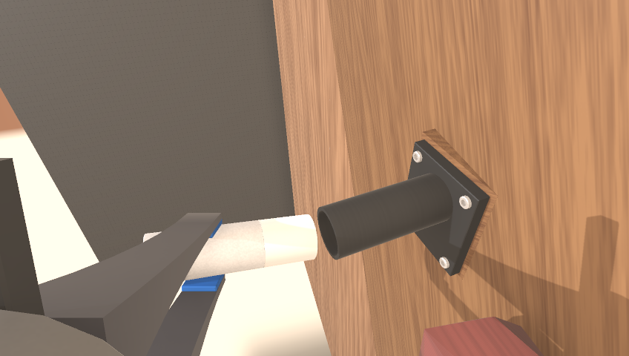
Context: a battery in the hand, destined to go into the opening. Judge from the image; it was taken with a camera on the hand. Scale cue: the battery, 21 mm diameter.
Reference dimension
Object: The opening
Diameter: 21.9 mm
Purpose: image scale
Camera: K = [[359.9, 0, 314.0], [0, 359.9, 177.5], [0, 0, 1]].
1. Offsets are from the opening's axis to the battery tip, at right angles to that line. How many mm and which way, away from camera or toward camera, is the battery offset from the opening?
4 mm away from the camera.
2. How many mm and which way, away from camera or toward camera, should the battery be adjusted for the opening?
4 mm toward the camera.
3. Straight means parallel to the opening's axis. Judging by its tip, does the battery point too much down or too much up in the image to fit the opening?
down
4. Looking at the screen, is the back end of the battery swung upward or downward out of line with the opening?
upward
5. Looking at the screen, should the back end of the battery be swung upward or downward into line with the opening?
downward
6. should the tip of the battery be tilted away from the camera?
no
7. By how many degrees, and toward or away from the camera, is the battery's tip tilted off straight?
5 degrees, away from the camera.
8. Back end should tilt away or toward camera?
away
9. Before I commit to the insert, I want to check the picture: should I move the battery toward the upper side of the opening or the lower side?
Move it toward the lower side in the picture.
